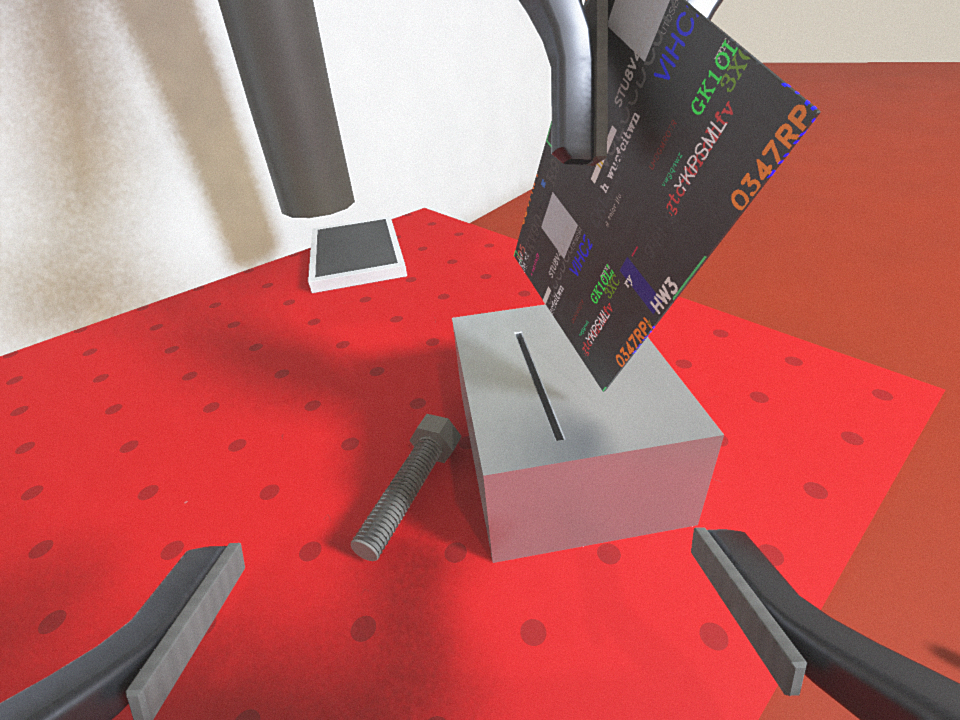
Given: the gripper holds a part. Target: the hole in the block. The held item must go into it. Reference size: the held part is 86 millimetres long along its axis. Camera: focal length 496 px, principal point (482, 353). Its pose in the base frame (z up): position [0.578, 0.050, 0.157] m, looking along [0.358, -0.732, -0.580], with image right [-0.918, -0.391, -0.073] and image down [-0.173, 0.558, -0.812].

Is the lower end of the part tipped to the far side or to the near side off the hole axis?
Far side
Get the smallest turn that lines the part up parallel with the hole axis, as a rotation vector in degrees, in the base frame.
[17, 20, 0]
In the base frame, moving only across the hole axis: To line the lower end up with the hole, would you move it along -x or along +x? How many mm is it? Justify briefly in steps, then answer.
Move right ≈ -6.2 mm, along [-0.96, -0.29, 0.00]
Move to the far side ≈ -5.9 mm, along [0.29, -0.96, 0.00]
x: -6.2 × -0.96 + -5.9 × 0.29 = 4.2 mm
Final answer: 4.2 mm +x
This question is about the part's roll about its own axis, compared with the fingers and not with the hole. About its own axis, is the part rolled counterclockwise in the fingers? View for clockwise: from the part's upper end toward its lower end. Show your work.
Across its lower end, its midline runs from (516, 258) to (601, 387)
Square in the fingers, that would run from (539, 255) to (575, 393)
So it's rolled about 19° counterclockwise
Final answer: Yes
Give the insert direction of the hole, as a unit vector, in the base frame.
[0.00, 0.00, -1.00]
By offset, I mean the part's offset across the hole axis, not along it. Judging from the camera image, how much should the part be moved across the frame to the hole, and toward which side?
6.2 mm toward the left
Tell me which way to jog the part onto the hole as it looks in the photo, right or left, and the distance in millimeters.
Left, 6.2 millimeters
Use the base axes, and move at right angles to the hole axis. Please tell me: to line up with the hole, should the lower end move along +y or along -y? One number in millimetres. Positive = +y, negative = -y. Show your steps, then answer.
Move right ≈ -6.2 mm, along [-0.96, -0.29, 0.00]
Move to the far side ≈ -5.9 mm, along [0.29, -0.96, 0.00]
y: -6.2 × -0.29 + -5.9 × -0.96 = 7.5 mm
Final answer: 7.5
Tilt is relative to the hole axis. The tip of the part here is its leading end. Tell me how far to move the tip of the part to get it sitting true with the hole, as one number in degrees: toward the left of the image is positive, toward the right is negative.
-14°
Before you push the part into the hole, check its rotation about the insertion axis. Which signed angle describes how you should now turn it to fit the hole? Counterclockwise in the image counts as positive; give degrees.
-19°
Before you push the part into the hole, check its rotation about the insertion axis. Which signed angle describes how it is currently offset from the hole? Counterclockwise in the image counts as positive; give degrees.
+19°
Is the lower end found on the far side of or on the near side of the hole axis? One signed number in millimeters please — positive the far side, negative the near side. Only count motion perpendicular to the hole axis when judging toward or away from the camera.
5.9
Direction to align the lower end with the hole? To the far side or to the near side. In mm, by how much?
5.9 mm to the near side
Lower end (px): (556, 318)
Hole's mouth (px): (536, 378)
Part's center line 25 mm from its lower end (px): (580, 264)
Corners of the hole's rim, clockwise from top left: (515, 333), (521, 332), (563, 438), (556, 439)
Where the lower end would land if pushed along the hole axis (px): (555, 367)
